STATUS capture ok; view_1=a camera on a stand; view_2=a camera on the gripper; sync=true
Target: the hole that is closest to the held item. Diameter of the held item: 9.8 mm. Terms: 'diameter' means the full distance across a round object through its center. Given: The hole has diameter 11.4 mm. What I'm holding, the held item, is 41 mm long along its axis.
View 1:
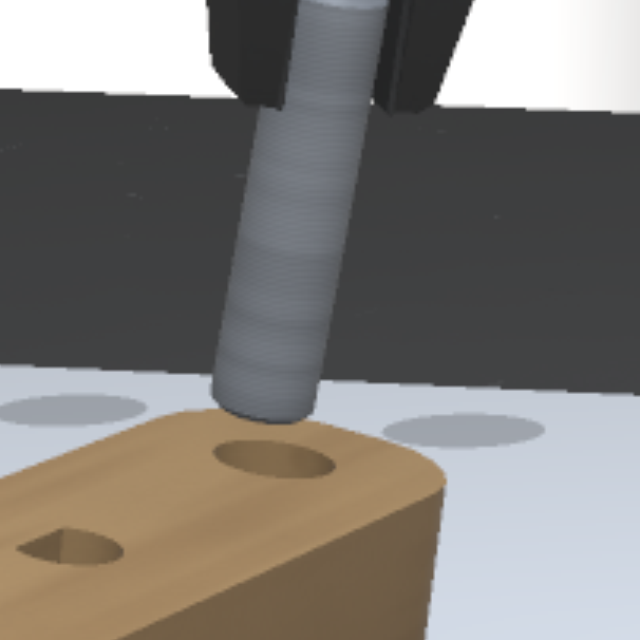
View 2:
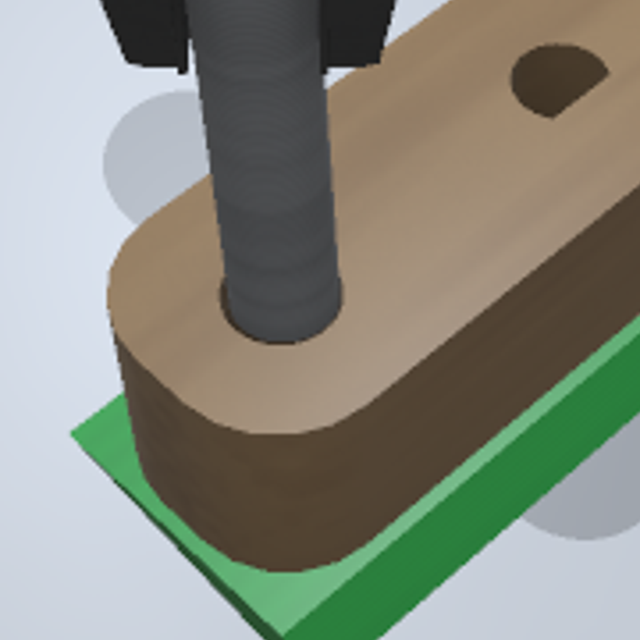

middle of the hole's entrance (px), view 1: (274, 459)
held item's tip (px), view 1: (260, 408)
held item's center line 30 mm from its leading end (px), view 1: (315, 102)
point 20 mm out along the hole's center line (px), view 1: (300, 251)
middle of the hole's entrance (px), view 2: (281, 294)
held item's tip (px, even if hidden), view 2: (285, 304)
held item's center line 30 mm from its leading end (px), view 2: (257, 45)
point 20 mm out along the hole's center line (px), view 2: (271, 147)
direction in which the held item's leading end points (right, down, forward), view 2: [0.04, 0.55, 0.83]
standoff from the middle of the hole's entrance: 3.7 mm
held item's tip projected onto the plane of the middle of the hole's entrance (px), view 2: (286, 328)
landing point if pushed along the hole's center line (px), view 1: (256, 445)
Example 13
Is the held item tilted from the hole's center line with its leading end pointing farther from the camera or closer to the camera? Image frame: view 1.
farther
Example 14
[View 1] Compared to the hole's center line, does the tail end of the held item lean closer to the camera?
yes
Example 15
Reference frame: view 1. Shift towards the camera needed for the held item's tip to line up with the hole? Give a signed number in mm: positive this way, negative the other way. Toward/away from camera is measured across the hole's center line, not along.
3.5
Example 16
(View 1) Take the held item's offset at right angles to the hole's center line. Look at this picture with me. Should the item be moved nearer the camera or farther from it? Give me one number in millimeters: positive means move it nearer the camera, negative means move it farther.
+3.5 mm
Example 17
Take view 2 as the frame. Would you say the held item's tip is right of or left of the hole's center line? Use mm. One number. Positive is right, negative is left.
0.3
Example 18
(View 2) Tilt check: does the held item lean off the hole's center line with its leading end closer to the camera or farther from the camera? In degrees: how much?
closer, 4°
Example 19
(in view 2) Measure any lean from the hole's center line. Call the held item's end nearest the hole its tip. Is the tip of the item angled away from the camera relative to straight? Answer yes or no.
no
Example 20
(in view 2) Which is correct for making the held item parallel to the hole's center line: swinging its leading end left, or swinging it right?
left
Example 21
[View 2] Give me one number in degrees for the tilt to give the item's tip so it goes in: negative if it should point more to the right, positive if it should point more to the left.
+2°
